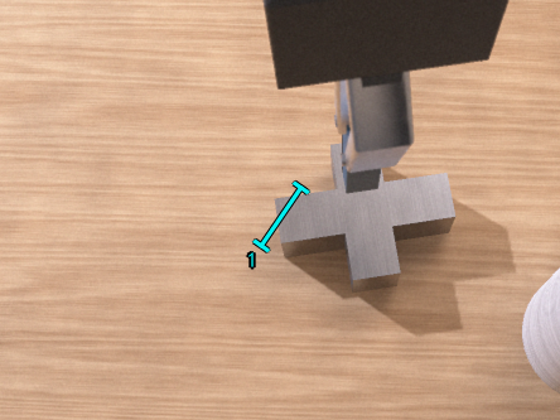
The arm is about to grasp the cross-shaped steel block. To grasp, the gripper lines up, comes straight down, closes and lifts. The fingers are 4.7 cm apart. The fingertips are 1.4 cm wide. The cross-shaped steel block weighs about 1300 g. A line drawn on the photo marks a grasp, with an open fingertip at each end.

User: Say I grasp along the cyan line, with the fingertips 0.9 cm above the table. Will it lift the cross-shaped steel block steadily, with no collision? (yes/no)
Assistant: no
